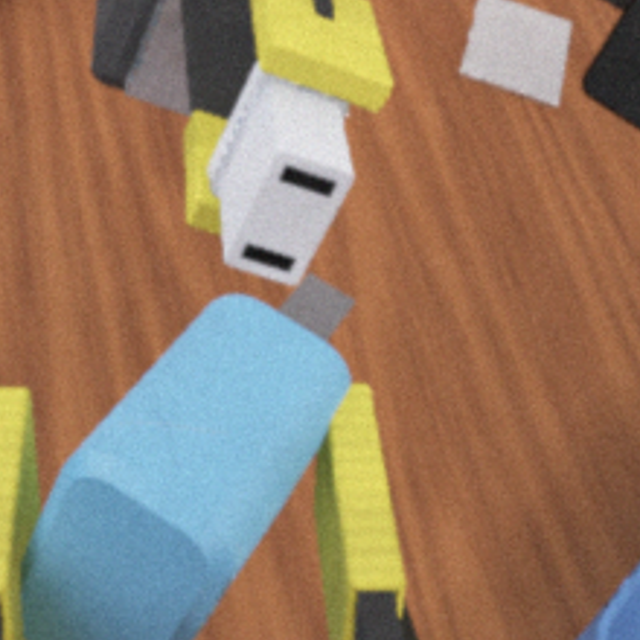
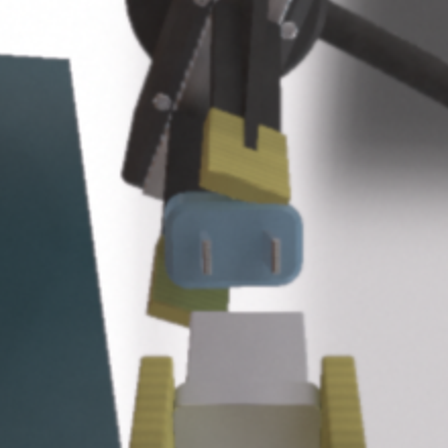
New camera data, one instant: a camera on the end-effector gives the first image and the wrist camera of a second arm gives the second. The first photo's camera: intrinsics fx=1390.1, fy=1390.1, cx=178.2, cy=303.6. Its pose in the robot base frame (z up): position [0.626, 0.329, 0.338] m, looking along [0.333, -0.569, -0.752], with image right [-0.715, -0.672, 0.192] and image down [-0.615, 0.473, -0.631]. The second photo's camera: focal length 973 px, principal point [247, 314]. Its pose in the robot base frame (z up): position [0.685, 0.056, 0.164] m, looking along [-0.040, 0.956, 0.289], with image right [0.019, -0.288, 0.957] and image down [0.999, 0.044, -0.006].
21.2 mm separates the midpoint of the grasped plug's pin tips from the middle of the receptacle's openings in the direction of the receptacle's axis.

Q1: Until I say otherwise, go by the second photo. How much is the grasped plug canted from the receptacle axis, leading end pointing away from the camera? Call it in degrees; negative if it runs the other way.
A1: -27
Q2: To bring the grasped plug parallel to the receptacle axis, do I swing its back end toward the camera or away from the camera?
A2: toward
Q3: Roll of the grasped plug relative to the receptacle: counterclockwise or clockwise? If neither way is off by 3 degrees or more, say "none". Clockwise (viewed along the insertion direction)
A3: none
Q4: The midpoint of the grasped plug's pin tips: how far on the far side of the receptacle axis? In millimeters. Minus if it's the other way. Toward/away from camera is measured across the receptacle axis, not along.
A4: -1.6
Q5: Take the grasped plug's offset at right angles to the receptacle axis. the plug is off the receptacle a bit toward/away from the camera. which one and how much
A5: toward, 1.6 mm
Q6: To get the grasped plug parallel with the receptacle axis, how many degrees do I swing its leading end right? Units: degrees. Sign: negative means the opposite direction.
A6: -5
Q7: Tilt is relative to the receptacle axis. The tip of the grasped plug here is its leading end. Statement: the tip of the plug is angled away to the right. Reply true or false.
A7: true
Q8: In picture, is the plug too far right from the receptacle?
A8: No
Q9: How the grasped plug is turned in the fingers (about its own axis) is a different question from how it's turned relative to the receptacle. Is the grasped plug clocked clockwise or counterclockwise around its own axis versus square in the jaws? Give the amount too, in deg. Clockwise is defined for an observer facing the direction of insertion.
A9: clockwise, 22 degrees
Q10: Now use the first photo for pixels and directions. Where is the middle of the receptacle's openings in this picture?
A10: [287, 220]
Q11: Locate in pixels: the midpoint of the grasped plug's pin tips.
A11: [309, 328]
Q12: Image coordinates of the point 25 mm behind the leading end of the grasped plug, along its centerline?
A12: [221, 441]
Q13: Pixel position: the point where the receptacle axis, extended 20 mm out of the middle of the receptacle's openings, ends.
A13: [299, 312]
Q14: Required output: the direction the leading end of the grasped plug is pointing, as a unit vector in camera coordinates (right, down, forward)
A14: [0.44, -0.46, 0.77]
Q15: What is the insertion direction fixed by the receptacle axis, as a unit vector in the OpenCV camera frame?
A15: [-0.01, -0.59, 0.81]
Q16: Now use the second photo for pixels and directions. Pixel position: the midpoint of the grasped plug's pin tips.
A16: [242, 257]
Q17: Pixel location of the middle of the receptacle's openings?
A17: [247, 336]
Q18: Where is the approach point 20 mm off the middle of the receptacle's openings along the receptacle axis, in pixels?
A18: [247, 268]
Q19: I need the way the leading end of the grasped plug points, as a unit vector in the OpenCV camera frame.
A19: [0.08, 0.19, -0.98]
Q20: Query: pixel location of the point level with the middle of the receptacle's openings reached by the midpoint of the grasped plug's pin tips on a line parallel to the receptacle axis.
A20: [241, 329]
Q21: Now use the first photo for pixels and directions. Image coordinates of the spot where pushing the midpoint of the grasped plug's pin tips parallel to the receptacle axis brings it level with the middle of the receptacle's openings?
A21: [295, 229]
